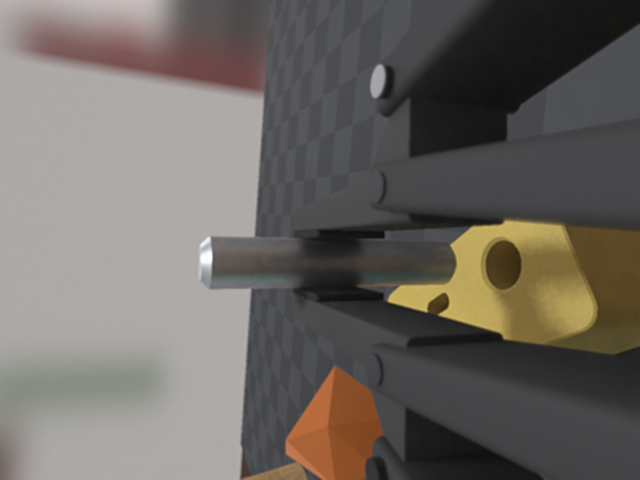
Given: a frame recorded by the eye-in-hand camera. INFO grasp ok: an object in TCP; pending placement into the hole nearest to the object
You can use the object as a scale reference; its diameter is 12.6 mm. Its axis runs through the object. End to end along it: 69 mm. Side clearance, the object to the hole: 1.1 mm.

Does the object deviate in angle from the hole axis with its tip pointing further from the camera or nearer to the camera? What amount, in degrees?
nearer, 1°

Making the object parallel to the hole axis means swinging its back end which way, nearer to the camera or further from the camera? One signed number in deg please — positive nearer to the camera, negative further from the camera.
1

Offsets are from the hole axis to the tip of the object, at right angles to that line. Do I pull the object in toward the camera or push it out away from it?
Pull it in toward the camera, 1 mm.

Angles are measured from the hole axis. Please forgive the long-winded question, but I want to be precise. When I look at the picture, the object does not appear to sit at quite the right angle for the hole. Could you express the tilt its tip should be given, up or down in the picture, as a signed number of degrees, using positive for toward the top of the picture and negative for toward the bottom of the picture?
-2°

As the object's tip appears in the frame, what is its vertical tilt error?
Tip tilted up
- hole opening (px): (499, 264)
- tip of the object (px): (447, 262)
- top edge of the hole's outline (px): (500, 240)
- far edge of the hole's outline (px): (482, 264)
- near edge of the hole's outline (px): (518, 265)
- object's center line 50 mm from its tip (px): (277, 262)
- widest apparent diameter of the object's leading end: 30 px
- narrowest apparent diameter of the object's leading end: 18 px
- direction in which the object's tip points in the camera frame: [0.94, 0.01, 0.33]
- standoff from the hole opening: 17 mm
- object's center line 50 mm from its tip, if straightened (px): (278, 255)
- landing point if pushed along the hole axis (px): (496, 264)
